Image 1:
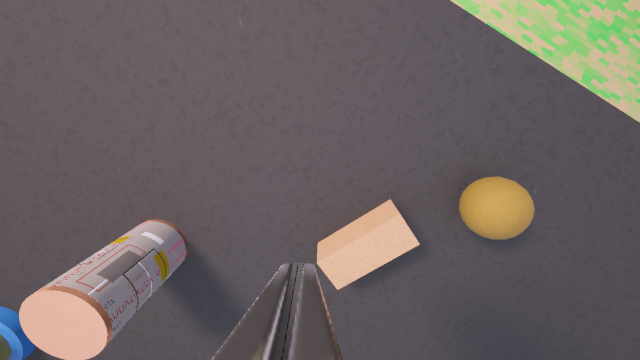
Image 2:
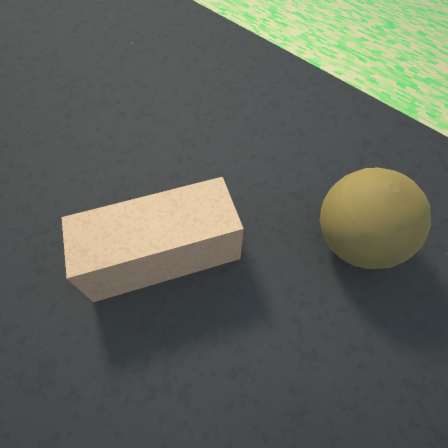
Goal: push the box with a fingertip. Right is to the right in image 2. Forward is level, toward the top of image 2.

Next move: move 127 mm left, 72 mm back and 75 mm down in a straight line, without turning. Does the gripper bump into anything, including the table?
No.
